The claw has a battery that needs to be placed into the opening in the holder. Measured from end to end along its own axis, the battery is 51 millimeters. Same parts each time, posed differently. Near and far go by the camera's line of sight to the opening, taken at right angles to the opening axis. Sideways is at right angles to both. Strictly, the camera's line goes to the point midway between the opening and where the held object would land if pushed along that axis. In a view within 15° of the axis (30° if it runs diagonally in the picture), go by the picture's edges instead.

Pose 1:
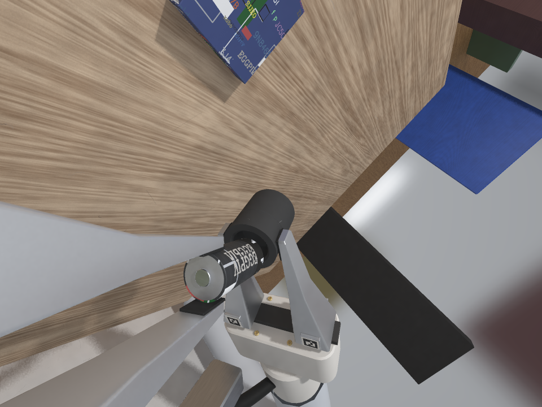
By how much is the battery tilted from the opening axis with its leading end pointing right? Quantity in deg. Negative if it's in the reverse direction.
16
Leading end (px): (246, 256)
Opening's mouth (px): (249, 247)
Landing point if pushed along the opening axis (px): (252, 247)
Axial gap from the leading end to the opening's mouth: 10.4 mm

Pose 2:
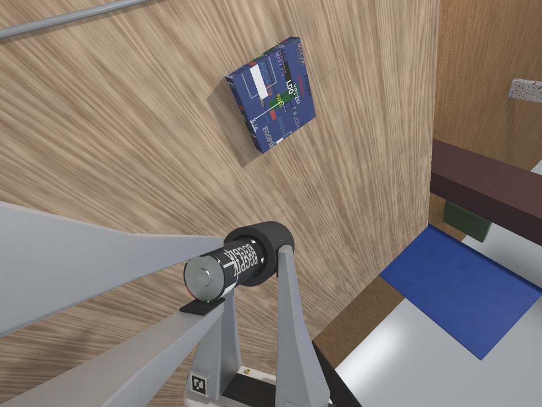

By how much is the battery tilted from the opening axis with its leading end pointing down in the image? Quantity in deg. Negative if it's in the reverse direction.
0
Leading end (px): (246, 256)
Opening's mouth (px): (246, 256)
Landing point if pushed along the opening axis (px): (246, 256)
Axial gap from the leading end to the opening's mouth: 0.9 mm

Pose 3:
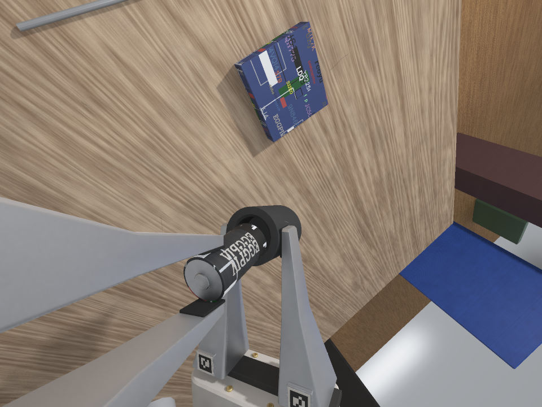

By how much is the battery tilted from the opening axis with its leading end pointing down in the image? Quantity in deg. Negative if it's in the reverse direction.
-15
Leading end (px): (249, 241)
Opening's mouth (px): (250, 236)
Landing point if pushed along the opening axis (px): (252, 240)
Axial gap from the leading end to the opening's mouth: 3.9 mm

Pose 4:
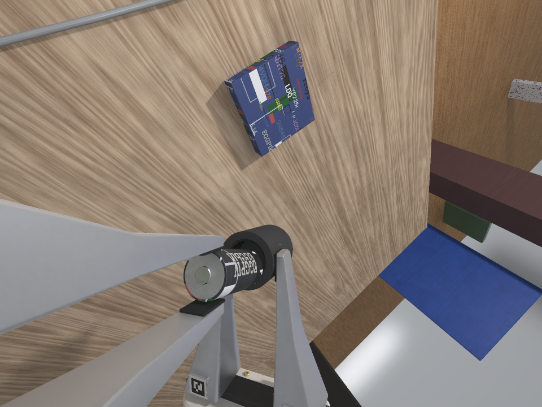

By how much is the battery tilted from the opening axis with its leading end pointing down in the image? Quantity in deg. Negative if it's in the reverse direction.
9
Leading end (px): (245, 268)
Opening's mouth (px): (245, 260)
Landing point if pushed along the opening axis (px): (247, 267)
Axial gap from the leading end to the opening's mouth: 3.2 mm

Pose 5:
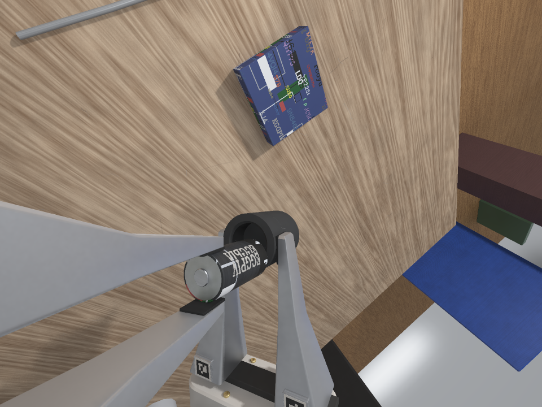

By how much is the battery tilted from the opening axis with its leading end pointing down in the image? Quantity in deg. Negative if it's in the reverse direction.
0
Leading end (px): (250, 257)
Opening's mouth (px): (247, 243)
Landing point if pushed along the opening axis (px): (251, 257)
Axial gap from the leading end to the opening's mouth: 1.7 mm

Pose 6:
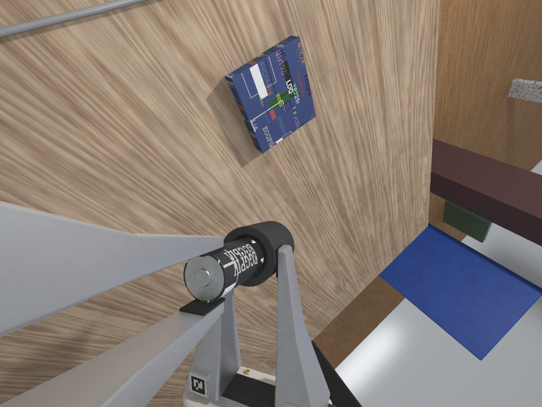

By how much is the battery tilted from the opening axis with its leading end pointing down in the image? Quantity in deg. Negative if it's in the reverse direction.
0
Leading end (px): (246, 256)
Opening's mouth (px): (246, 256)
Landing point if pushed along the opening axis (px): (246, 256)
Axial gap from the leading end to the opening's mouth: 0.2 mm

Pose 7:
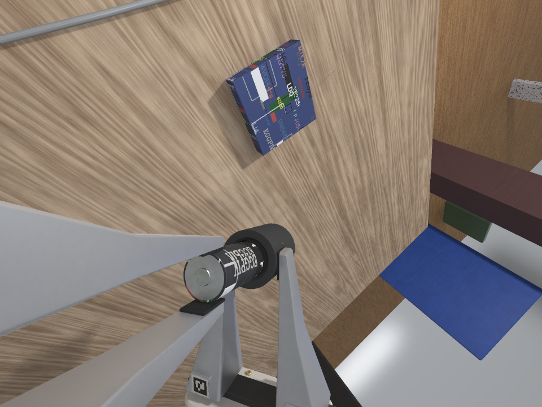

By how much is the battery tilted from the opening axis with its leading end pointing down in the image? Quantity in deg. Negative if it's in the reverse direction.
3
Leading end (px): (245, 260)
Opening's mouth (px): (247, 259)
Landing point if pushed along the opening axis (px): (247, 259)
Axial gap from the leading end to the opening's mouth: 2.7 mm

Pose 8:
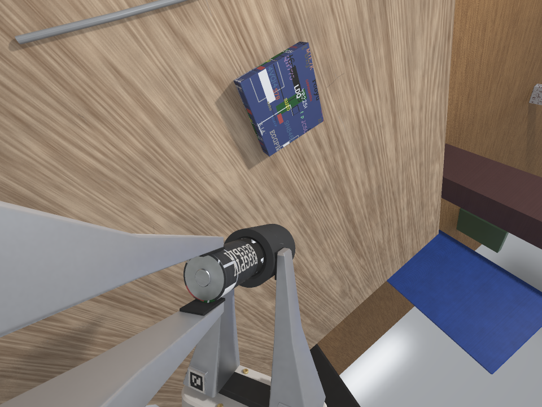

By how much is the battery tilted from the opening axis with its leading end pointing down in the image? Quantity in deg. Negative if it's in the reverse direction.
-2
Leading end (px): (246, 256)
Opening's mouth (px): (246, 258)
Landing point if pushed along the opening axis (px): (249, 255)
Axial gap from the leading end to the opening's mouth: 4.2 mm
